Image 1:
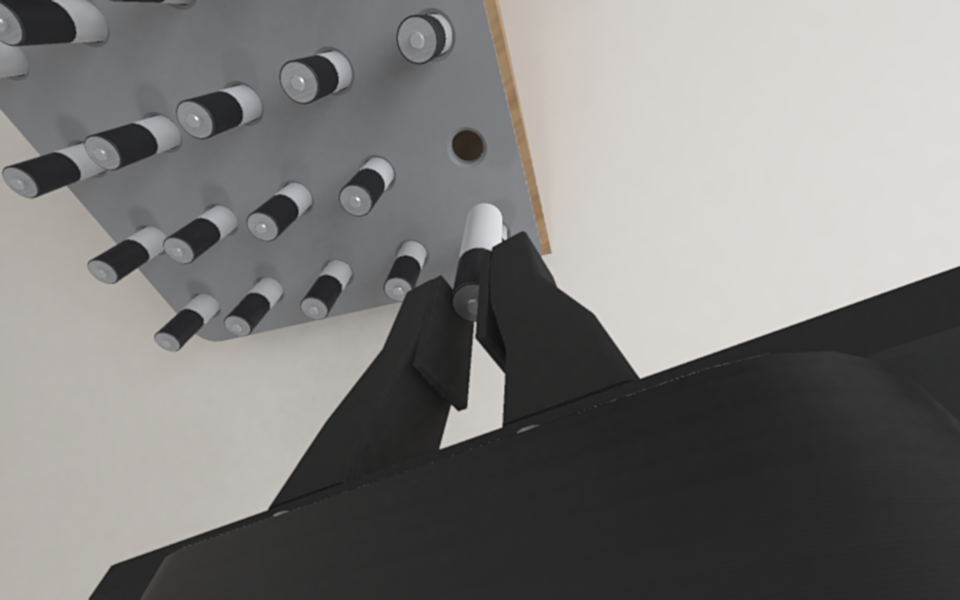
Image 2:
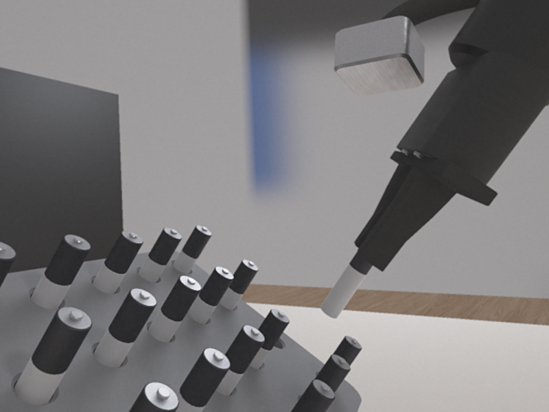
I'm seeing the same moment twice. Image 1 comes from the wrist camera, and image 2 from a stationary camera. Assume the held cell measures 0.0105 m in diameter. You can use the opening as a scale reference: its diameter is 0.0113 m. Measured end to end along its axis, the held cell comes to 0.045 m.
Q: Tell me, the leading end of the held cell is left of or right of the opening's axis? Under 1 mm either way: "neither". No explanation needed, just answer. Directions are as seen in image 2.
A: right
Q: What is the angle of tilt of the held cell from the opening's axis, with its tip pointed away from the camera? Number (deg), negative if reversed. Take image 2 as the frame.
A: 0
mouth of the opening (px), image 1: (466, 148)
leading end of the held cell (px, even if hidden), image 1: (484, 219)
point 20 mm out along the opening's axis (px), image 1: (461, 166)
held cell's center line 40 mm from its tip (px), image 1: (476, 293)
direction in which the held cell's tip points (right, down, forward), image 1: [0.06, -0.57, 0.82]
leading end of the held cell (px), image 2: (328, 312)
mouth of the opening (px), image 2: (275, 340)
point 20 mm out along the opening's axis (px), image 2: (294, 310)
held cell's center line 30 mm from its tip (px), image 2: (359, 266)
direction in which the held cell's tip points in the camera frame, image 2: [-0.52, 0.84, 0.17]
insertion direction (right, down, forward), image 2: [-0.52, 0.84, 0.17]
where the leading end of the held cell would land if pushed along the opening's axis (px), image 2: (299, 356)
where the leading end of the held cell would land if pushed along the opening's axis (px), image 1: (488, 186)
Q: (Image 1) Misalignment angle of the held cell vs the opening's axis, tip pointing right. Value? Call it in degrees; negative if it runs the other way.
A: 0
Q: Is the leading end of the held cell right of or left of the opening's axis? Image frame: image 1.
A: right
